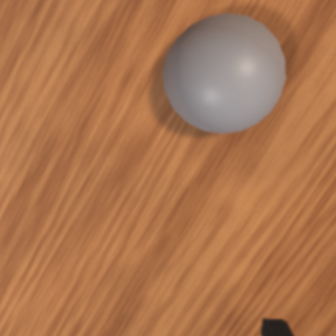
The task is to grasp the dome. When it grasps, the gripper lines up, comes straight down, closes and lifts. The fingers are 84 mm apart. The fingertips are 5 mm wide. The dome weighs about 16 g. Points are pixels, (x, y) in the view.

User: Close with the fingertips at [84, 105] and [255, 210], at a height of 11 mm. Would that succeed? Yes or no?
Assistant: No
